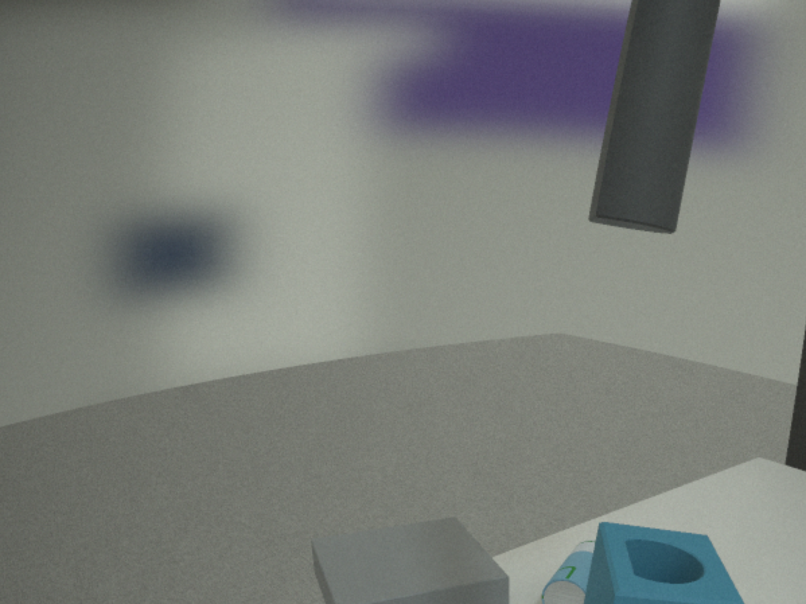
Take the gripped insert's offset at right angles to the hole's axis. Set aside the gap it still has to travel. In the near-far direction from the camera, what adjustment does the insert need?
Move it farther from the camera.
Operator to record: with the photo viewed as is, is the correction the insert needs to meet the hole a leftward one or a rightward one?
Rightward
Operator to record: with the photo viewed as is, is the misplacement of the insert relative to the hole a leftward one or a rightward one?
Leftward
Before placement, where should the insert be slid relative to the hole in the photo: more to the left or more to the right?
It should be slid more to the right.
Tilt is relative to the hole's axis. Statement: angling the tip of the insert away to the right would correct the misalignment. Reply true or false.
false
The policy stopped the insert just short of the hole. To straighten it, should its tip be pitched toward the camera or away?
Its tip should be pitched away from the camera.
